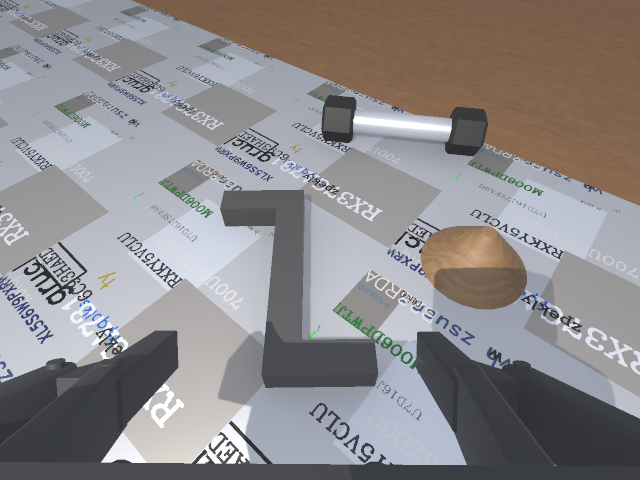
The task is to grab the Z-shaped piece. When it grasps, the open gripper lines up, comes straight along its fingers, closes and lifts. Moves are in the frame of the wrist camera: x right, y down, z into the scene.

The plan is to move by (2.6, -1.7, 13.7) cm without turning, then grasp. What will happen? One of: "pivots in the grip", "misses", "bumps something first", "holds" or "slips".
bumps something first

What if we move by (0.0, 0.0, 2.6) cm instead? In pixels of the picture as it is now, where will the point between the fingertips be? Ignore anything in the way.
(300, 333)

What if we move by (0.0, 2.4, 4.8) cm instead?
(302, 369)

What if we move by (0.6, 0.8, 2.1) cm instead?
(314, 354)

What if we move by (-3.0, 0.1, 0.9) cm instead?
(224, 346)

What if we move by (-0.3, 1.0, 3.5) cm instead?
(294, 348)

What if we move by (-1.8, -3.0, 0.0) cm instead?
(249, 271)

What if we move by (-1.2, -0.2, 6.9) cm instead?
(283, 310)

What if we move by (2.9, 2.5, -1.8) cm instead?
(378, 440)
